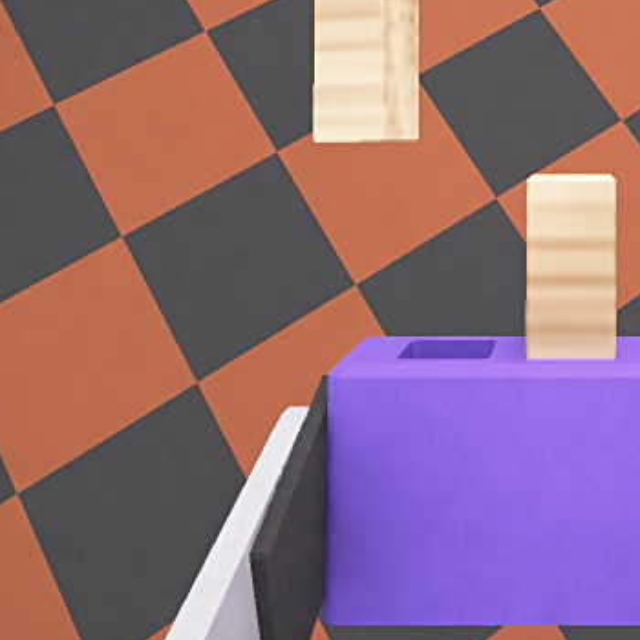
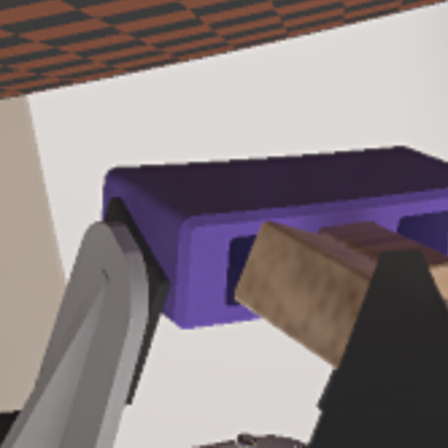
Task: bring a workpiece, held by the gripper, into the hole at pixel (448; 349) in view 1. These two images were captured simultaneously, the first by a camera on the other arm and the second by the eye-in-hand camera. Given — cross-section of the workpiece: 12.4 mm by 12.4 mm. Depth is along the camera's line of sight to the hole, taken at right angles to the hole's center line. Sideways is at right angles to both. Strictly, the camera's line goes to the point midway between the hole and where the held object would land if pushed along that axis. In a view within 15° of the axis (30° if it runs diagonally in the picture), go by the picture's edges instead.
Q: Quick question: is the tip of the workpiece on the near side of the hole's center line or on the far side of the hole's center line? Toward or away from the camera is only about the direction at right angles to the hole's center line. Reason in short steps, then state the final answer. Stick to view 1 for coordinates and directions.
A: View 1: tip at (367, 142), hole at (448, 349)
View 2: tip at (281, 267), hole at (259, 268)
Let g be the gap along the axis, d the offset away from view 1's camera, and s the offset to the right in view 1
s ≈ -12.5 mm
In view 1 it looks 31.4 mm out along the axis: 0.98 g + 0.2 d + 0.01 s = 31.4
In view 2 it looks -1.8 mm across the axis (down is positive): -0.72 d - 0.69 s = -1.8
Solving: g = 29.2 mm, d = 14.5 mm
Answer: Far side
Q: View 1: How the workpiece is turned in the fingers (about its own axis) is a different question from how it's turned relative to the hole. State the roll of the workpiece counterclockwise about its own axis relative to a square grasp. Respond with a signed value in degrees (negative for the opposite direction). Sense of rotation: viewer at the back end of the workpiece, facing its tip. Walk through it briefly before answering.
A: Across its tip, its midline runs from (335, 142) to (399, 141)
Square in the fingers, that would run from (329, 142) to (404, 141)
So it's rolled about 28° clockwise
Answer: -28
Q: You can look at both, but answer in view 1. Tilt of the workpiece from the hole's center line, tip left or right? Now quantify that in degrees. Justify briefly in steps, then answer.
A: Tip at (367, 142)
20 mm back along its center line: (367, 15)
If it were straight, that would be at (370, 15)
The difference has a component of 2.2 px left
At about 6.44 px/mm, that's 2.2 / 6.44 = 0.3 mm
Its back end leans asin(0.3 / 20) = 1° that way, so its tip points right
Answer: 1 deg right
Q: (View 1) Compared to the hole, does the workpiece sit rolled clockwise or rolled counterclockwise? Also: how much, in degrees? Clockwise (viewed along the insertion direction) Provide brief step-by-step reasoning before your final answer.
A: Across its tip, its midline runs from (335, 142) to (399, 141)
Matched to the hole, that would run from (330, 142) to (404, 141)
So it's rolled about 19° clockwise
Answer: 19 deg clockwise
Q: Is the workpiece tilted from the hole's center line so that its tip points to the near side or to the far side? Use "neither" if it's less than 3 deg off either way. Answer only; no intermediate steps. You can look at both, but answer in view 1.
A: neither
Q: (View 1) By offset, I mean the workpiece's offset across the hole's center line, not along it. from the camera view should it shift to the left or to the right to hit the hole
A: to the right
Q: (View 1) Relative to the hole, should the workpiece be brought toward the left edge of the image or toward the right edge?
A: It should be brought toward the right edge.
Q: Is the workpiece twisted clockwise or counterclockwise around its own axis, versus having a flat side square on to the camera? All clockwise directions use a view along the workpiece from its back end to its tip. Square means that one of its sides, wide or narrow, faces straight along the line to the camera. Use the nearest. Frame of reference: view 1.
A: Clockwise
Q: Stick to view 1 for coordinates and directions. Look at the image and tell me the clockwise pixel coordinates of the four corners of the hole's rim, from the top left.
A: (412, 340), (497, 340), (489, 359), (395, 359)
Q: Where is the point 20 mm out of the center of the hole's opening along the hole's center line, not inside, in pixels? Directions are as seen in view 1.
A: (450, 206)
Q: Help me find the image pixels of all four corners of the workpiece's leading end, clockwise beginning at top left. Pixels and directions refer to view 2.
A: (263, 221), (327, 239), (299, 311), (233, 296)
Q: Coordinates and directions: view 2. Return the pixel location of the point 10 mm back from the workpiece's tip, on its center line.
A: (319, 291)
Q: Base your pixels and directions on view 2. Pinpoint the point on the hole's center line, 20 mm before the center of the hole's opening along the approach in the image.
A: (325, 309)
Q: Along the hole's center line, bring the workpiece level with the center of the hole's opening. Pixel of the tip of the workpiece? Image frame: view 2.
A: (185, 209)
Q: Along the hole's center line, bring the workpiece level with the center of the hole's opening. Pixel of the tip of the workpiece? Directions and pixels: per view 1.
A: (363, 332)
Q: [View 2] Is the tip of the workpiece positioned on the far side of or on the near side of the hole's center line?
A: Near side
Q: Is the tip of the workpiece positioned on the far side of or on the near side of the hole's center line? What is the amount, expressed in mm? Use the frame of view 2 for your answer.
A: 19.0 mm to the near side
